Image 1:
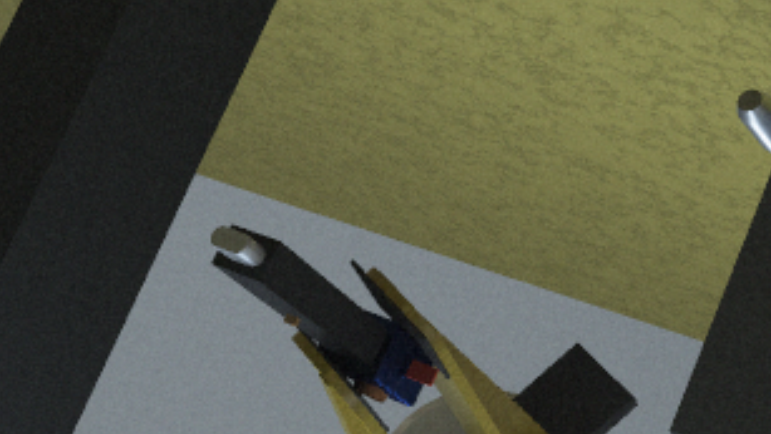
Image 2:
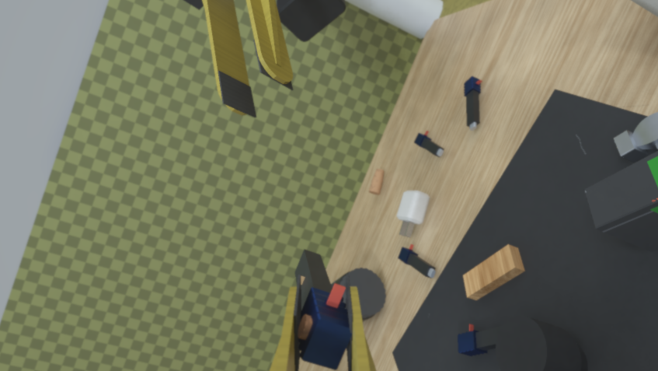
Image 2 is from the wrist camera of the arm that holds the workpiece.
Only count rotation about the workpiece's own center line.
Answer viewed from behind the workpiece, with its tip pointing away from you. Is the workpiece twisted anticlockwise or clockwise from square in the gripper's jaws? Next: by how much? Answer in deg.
clockwise, 22 degrees
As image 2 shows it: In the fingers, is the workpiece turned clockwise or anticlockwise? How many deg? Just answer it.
clockwise, 22 degrees
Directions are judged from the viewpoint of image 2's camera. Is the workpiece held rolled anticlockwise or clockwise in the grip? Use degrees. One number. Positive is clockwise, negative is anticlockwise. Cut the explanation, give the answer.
22
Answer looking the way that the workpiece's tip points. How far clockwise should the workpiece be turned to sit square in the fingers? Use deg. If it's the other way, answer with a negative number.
-22
